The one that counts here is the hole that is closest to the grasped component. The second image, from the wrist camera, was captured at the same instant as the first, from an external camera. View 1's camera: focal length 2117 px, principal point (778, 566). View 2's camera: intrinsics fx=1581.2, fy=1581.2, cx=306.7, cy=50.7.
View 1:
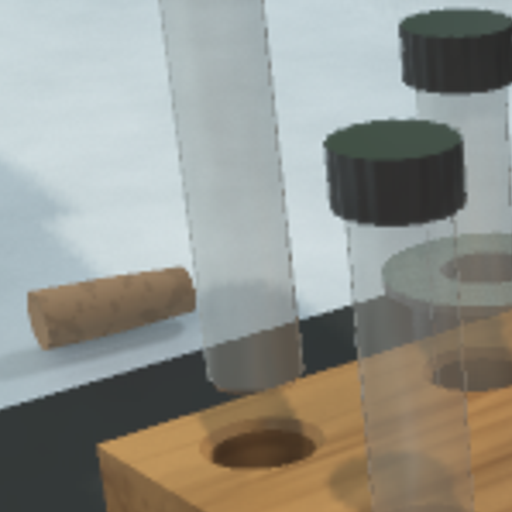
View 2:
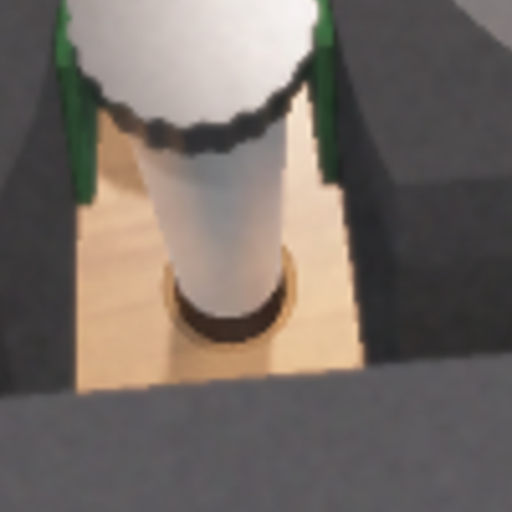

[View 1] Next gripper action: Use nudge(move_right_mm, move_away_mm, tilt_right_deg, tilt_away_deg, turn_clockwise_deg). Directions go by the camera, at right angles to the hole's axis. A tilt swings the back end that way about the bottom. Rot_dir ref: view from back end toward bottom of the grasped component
nudge(-0.3, 0.7, 0, 0, 0)
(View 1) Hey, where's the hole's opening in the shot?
(262, 442)
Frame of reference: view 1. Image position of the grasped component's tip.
(256, 378)
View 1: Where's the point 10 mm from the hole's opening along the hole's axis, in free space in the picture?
(254, 378)
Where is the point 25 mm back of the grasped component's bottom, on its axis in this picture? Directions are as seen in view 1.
(236, 208)
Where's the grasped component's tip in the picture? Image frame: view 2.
(228, 265)
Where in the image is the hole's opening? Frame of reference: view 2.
(230, 285)
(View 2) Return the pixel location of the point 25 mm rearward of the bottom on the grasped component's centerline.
(222, 224)
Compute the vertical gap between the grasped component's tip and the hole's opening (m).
0.0103
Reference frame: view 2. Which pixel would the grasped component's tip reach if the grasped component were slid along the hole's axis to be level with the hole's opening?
(230, 279)
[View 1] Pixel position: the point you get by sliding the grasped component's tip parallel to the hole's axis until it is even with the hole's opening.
(264, 444)
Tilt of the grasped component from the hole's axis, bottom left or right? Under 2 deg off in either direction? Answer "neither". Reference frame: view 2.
neither
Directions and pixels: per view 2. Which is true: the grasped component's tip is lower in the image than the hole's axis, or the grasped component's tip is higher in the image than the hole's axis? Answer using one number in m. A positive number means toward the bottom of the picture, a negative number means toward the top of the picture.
-0.0008
